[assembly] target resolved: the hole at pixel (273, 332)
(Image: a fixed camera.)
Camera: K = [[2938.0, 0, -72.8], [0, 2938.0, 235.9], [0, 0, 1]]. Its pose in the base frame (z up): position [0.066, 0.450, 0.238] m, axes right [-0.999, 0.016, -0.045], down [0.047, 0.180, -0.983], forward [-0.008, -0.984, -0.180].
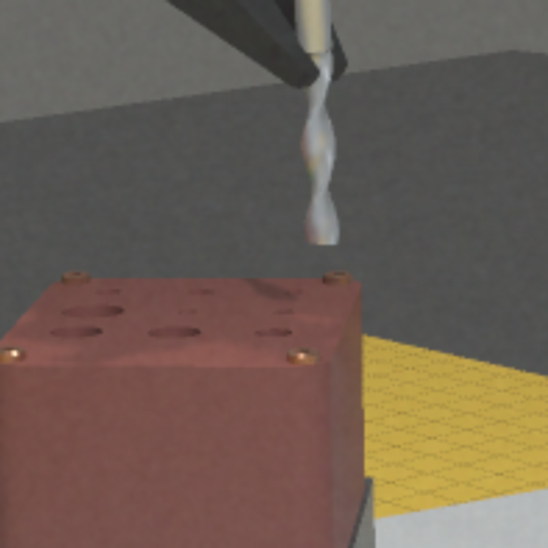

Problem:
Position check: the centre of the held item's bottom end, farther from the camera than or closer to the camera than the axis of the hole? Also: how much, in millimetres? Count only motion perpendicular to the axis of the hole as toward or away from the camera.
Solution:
Unclear from this view: probably between 7.0 mm farther and 19.0 mm farther. I'd look again from closer, or from another side.

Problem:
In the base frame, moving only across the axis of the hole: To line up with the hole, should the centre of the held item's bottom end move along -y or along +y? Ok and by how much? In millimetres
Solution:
Unclear from this view: somewhere between 4.0 mm +y and 14.0 mm +y. I'd look again from closer, or from another side.

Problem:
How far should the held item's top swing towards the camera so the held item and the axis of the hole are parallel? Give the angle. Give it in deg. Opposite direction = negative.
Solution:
-5.7

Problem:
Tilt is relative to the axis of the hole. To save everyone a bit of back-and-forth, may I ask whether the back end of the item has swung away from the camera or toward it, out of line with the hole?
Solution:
Toward

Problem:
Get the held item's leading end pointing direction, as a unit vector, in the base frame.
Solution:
[-0.03, -0.10, -0.99]

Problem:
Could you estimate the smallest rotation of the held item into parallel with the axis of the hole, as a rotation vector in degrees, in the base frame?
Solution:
[5, -2, 0]

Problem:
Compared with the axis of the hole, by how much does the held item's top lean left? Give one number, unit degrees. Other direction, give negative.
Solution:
1.1

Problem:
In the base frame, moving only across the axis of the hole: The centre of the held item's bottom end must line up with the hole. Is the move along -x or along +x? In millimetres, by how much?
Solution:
+x, 11.9 mm

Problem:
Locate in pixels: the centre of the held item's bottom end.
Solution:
(322, 242)

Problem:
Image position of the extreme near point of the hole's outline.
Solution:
(273, 337)

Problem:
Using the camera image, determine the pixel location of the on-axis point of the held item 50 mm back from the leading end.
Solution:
(312, 12)

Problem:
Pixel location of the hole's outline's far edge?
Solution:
(273, 328)

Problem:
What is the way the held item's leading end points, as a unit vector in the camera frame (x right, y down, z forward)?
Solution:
[0.07, 0.96, 0.27]

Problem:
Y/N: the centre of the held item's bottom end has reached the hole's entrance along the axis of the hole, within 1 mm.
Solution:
No

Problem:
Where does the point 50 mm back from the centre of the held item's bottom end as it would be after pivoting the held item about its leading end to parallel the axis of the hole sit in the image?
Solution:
(317, 8)

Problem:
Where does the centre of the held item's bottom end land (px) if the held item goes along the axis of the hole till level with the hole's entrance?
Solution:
(323, 321)
